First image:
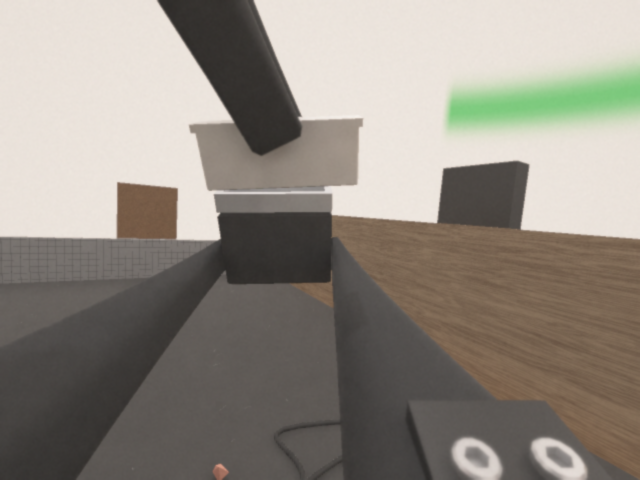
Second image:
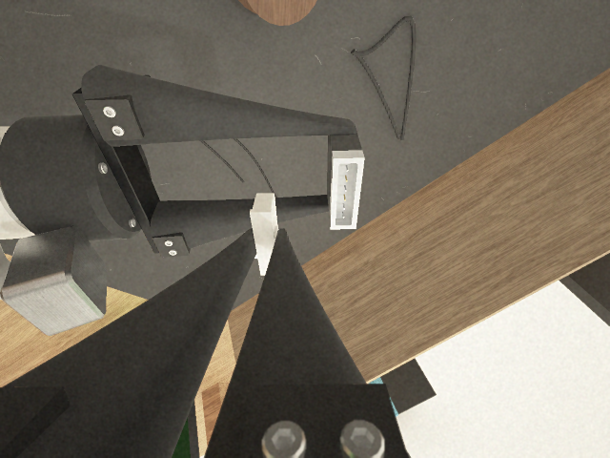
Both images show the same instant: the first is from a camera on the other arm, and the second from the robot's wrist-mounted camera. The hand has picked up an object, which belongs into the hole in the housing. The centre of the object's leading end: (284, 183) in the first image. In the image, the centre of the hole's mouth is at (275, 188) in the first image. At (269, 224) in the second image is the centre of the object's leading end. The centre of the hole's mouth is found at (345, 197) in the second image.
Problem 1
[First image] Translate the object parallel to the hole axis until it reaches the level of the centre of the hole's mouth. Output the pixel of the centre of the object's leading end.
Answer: (286, 225)
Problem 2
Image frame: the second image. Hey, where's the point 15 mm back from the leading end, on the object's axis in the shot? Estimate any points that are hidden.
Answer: (265, 245)
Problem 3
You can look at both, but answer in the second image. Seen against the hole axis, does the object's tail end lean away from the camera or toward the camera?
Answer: Toward
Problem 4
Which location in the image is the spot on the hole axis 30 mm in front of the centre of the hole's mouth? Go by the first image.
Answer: (270, 107)
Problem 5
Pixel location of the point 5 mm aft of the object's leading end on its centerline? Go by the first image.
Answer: (282, 165)
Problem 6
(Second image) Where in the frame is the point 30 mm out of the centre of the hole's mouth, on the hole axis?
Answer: (352, 238)
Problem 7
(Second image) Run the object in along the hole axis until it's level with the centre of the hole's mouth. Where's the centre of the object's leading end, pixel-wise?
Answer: (271, 209)
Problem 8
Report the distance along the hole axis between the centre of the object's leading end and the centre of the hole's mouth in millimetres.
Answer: 12.1 mm
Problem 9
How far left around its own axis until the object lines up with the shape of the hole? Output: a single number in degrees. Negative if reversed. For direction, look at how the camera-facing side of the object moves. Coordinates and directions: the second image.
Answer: 0.9
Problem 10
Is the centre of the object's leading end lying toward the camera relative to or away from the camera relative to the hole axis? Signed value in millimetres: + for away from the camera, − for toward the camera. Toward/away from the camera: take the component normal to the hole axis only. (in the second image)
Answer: 7.9
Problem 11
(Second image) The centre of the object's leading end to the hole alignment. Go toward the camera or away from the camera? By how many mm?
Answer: Toward, 7.9 mm
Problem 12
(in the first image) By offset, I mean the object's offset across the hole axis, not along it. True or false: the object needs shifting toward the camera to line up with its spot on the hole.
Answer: False
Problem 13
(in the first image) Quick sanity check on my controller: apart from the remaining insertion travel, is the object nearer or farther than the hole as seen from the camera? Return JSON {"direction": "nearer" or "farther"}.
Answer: {"direction": "nearer"}
